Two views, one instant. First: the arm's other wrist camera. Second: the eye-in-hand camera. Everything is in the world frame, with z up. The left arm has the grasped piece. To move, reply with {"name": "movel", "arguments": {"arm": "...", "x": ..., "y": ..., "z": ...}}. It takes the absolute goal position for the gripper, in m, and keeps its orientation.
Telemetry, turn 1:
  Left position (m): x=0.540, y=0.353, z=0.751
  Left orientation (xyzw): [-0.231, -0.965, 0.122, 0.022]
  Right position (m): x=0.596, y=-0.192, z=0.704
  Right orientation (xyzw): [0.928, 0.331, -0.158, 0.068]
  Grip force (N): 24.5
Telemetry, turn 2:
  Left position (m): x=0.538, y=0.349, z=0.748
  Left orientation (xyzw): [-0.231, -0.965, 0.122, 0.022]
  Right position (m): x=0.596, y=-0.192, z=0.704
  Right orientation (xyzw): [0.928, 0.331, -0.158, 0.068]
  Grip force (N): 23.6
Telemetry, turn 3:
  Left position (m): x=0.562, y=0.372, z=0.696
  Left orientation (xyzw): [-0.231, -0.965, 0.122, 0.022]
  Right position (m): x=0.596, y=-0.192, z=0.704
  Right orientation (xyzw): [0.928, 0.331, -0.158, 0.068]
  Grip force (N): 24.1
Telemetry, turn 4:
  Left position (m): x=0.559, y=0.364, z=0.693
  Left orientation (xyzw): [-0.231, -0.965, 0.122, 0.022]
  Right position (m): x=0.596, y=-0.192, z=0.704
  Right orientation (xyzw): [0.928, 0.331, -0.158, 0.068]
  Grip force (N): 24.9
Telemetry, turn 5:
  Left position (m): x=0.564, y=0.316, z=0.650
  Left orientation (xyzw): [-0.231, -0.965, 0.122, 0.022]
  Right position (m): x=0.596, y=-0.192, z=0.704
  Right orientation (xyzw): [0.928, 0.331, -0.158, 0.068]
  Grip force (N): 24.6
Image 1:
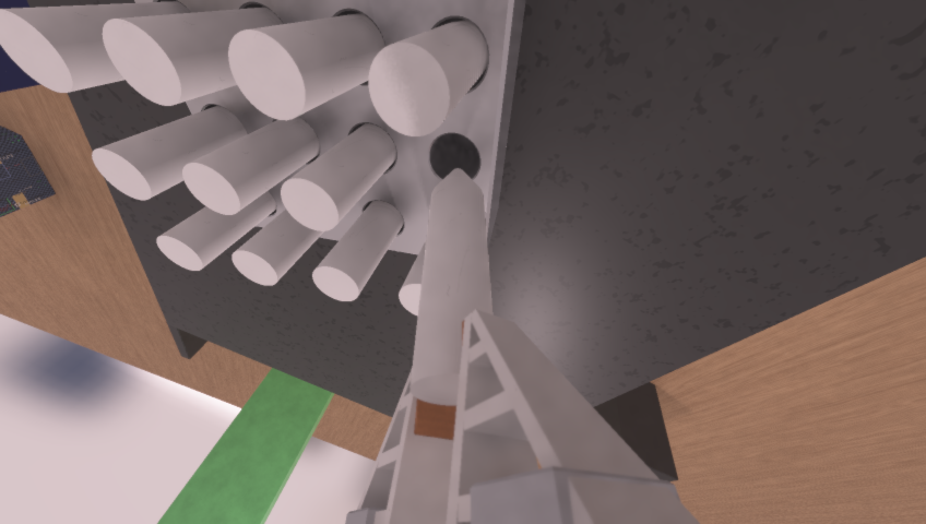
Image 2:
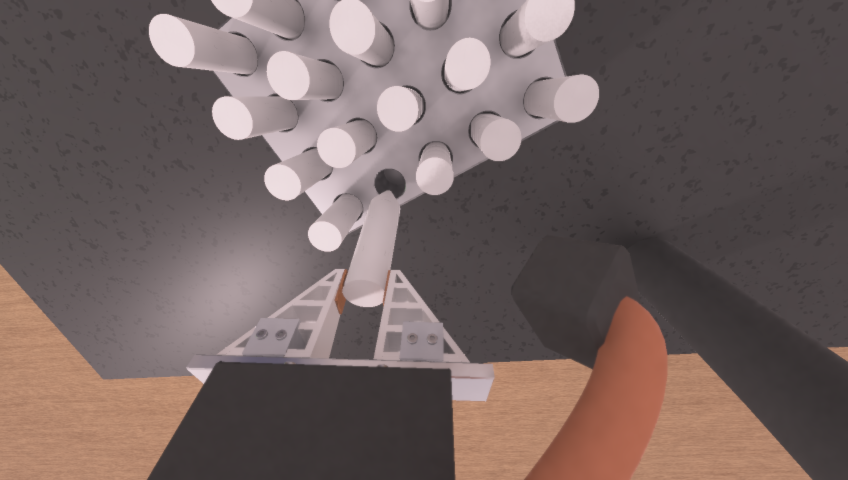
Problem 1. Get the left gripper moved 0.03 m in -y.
{"name": "movel", "arguments": {"arm": "left", "x": 0.564, "y": 0.286, "z": 0.650}}
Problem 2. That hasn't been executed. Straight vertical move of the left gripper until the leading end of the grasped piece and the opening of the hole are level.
{"name": "movel", "arguments": {"arm": "left", "x": 0.564, "y": 0.316, "z": 0.642}}
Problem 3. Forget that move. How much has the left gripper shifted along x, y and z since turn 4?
x=0.005, y=-0.048, z=-0.043
